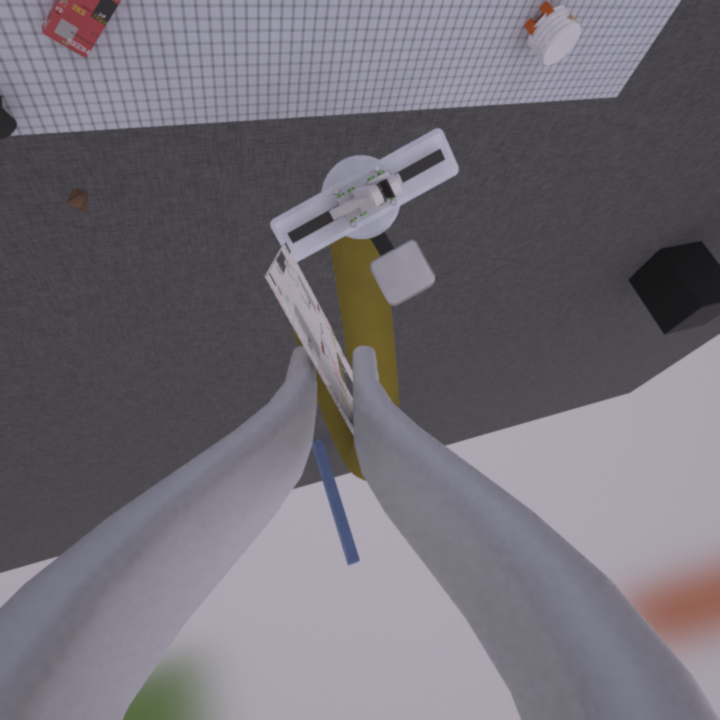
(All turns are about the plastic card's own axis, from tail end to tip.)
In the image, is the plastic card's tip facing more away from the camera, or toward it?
away

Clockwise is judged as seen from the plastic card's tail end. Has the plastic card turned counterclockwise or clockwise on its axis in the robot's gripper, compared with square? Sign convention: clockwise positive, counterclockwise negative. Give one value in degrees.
-26
